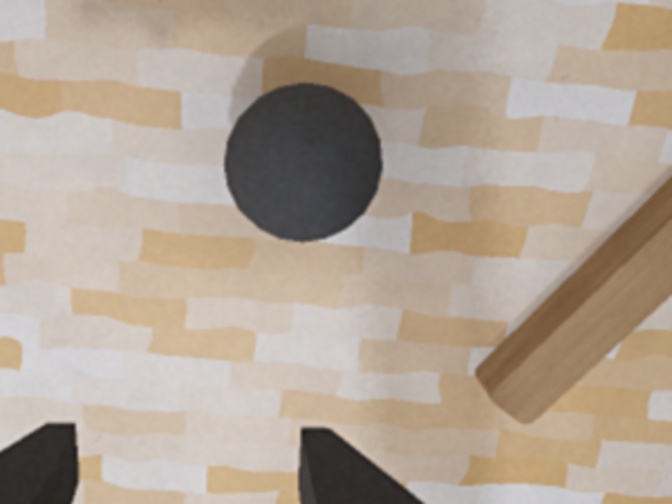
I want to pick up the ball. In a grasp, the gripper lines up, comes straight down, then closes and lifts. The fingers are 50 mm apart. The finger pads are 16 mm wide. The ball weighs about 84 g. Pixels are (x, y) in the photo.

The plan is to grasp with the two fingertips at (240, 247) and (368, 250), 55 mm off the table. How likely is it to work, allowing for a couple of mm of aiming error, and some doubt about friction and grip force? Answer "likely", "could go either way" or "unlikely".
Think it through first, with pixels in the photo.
Way in: clear.
The fingers overlap it by 1 mm from their tips.
They only catch its edge, so the first finger pushes it aside.
Answer: unlikely
